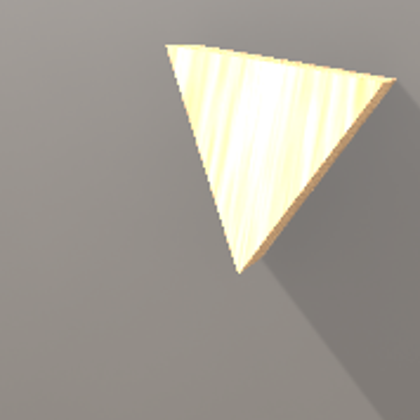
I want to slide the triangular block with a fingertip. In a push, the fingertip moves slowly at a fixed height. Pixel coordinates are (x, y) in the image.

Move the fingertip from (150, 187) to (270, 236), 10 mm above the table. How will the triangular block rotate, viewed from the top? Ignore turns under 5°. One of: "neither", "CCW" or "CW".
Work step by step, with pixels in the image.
In the image, it goes mostly right.
The center of mass is at (273, 130). Projected to the push's height, it's at (277, 129).
The push's line passes below the center of mass.
Pushing right, below the center of mass, turns it counterclockwise.
Answer: CCW
